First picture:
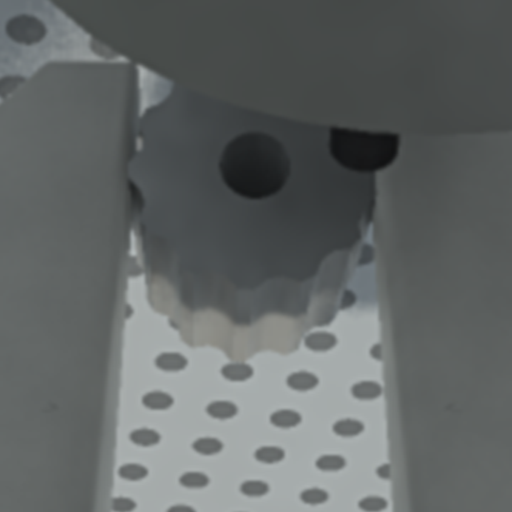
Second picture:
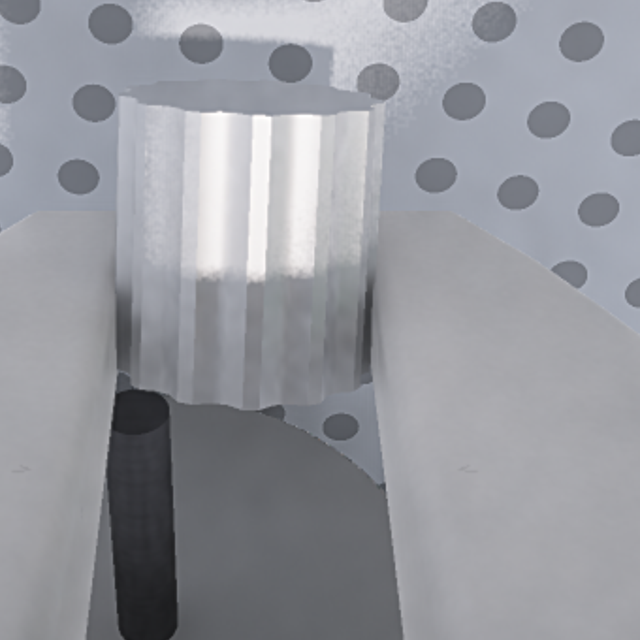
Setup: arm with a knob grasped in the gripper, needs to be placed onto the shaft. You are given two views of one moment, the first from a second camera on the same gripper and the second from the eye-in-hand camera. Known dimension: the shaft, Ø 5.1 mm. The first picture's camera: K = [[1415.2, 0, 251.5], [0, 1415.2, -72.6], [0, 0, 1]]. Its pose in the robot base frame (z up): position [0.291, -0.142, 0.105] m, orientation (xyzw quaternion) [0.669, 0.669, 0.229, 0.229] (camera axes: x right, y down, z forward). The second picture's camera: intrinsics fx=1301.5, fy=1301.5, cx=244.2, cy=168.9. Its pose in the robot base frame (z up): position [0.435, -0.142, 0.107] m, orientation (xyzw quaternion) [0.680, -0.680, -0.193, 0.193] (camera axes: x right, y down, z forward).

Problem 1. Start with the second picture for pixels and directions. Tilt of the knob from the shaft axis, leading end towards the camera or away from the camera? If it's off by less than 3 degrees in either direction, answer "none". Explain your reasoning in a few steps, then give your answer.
If it were straight, the knob would be seen about 50° from end-on
It's seen about 71° from end-on
Its tail end leans 71 - 50 = 21° away from the camera, so its leading end points towards the camera
So: towards
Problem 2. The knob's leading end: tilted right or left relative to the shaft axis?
left
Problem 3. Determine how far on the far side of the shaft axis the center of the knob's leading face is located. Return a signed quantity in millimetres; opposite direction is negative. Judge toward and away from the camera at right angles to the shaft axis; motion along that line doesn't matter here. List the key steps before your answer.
The second picture: leading end at [241, 362], shaft at [135, 411]
The first picture: leading end at [255, 164], shaft at [363, 146]
Let g be the gap along the axis, d the offset away from the second picture's camera, and s the offset to the right in the second picture
s ≈ 8.1 mm
In the second picture it looks 3.0 mm out along the axis: 0.74 g + 0.67 d - 0.04 s = 3.0
In the first picture it looks 2.1 mm out along the axis: 0.69 g - 0.72 d + 0.04 s = 2.1
Solving: g = 3.6 mm, d = 1.0 mm
So: 1.0
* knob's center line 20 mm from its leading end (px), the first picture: [246, 250]
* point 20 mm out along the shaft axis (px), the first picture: [352, 314]
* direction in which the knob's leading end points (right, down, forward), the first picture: [0.04, -0.52, -0.85]
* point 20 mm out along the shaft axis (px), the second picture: [122, 189]
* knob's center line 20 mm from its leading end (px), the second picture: [251, 100]
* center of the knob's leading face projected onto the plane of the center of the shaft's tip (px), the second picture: [241, 398]
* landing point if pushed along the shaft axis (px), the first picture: [255, 131]
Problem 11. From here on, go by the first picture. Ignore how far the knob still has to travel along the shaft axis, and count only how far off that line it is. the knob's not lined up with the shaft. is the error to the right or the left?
to the left
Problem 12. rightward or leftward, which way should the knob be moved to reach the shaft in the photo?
rightward
